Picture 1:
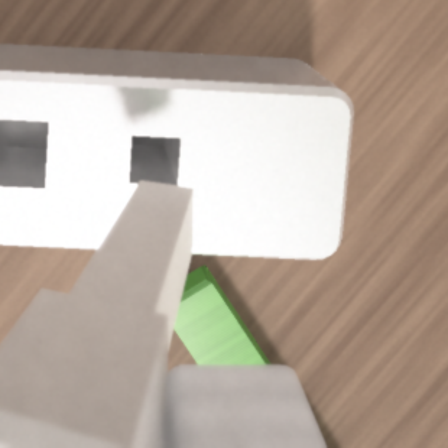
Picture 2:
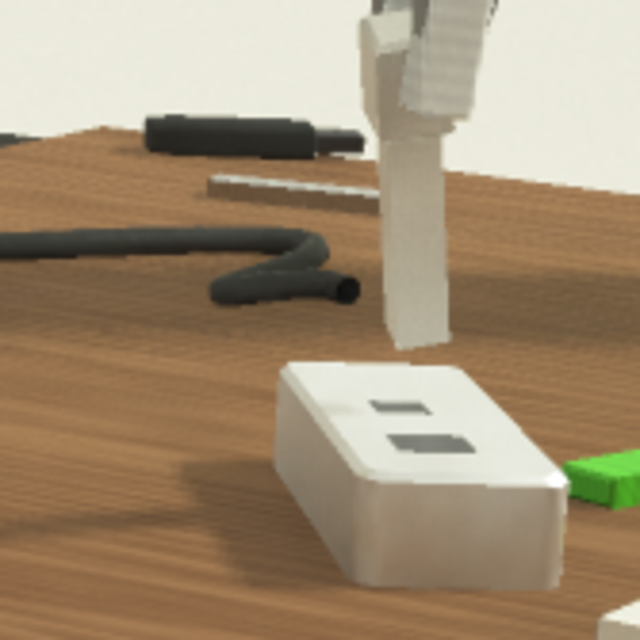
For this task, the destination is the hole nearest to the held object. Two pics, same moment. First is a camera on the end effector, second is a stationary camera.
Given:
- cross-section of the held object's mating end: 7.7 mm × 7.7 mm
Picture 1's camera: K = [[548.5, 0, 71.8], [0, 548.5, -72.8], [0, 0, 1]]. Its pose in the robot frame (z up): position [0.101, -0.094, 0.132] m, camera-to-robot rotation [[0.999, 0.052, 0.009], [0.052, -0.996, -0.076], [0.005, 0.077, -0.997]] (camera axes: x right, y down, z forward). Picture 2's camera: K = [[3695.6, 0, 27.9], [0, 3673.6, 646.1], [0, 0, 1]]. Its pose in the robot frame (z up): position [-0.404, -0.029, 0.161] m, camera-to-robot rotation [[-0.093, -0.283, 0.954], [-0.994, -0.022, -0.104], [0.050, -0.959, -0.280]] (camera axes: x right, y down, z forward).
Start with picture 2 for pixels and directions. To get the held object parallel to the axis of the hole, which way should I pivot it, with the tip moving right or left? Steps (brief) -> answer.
Tip at x=417, y=332
30 mm back along its center line: x=409, y=151
If it were straight, that would be at x=434, y=127
The difference has a component of 22.3 px left
At about 7.08 px/mm, that's 22.3 / 7.08 = 3.1 mm
Its back end leans asin(3.1 / 30) = 6° that way, so its tip points right
Final answer: left
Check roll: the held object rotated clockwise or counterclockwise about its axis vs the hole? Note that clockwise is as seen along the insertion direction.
counterclockwise
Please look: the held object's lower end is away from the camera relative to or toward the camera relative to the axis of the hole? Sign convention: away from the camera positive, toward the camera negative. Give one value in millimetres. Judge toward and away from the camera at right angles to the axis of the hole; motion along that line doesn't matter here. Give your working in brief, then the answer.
Picture 2: tip at x=417, y=332, hole at x=399, y=407
Picture 1: tip at x=166, y=212, hole at x=154, y=160
Let g be the gap along the axis, d the offset away from picture 2's camera, and s the offset to the right in picture 2
s ≈ 1.7 mm
In picture 2 it looks 11.1 mm out along the axis: 0.98 g + 0.21 d = 11.1
In picture 1 it looks -0.6 mm across the axis (right is positive): 0.85 d - 0.53 s = -0.6
Solving: g = 11.3 mm, d = 0.4 mm
Final answer: 0.4
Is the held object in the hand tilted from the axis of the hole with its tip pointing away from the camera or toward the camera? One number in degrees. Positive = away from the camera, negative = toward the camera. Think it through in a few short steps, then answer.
If it were straight, the held object would be seen about 79° from end-on
It's seen about 58° from end-on
Its back end leans 79 - 58 = 21° toward the camera, so its tip points away from the camera
Final answer: 21
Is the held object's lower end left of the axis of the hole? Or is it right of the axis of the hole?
right
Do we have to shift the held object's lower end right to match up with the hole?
no
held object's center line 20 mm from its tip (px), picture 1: x=138, y=280
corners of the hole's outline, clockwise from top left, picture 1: x=131, y=135, x=181, y=137, x=178, y=186, x=128, y=183
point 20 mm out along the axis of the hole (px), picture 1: x=179, y=240
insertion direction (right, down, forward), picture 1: [0.00, -0.08, 1.00]
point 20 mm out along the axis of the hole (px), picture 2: x=410, y=273
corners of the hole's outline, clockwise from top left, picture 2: x=367, y=400, x=421, y=402, x=432, y=414, x=377, y=412
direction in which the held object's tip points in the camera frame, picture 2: [0.10, 0.80, 0.59]
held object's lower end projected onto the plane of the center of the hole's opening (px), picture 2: x=411, y=407
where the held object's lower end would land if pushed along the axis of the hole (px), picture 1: x=154, y=171
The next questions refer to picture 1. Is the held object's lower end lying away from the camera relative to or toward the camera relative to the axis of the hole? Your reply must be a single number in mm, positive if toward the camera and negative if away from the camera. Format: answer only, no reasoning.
-1.6
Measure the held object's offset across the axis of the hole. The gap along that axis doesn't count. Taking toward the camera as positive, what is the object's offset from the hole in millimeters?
-1.6 mm
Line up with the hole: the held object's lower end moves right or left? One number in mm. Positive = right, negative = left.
0.6
